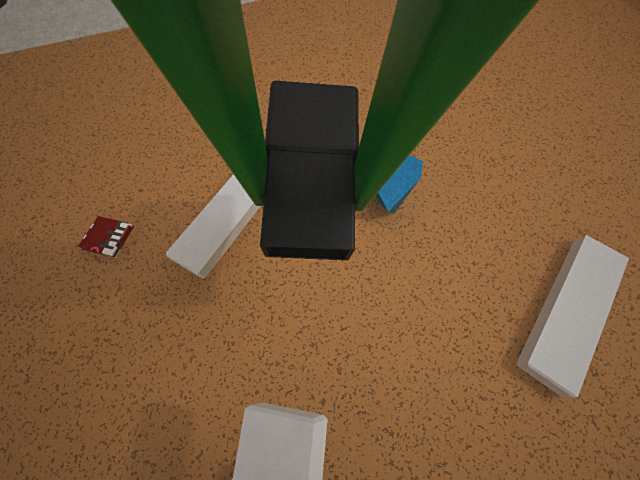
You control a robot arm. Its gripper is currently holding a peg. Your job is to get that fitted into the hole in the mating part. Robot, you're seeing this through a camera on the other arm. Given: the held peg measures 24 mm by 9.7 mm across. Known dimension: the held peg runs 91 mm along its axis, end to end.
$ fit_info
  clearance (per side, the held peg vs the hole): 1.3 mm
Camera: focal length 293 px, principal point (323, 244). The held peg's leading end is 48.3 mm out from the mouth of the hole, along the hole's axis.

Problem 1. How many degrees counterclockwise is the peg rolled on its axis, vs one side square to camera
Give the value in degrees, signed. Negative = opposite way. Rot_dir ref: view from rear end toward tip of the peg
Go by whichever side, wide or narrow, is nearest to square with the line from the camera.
29

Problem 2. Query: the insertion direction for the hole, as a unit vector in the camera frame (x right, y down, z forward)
[0.03, -0.96, 0.29]

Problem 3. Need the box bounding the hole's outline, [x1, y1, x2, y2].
[264, 246, 349, 259]

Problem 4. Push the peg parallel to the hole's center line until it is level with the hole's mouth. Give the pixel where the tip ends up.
(294, 258)

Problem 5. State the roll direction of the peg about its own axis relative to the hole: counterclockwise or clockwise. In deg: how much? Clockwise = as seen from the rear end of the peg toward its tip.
counterclockwise, 28 degrees

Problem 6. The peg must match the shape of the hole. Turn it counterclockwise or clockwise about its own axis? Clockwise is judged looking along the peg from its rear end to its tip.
clockwise

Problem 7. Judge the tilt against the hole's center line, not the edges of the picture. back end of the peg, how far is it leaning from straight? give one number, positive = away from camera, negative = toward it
-3°

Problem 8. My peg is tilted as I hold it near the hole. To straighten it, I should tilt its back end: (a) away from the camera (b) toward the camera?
a

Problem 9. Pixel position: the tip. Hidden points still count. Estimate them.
(286, 409)

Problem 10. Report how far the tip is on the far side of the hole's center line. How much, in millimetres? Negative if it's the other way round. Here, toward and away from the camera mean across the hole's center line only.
8.3

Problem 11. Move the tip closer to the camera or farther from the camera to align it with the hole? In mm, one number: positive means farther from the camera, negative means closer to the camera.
-8.3

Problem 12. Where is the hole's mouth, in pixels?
(307, 253)
